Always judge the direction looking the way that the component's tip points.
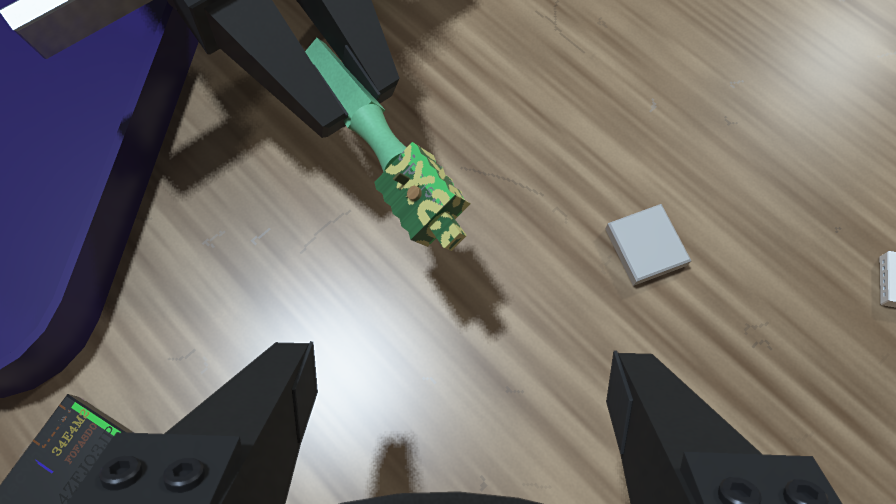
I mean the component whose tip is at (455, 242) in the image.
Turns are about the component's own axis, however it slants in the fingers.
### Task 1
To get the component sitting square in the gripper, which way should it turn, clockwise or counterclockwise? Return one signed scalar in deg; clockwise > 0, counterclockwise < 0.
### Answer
-28
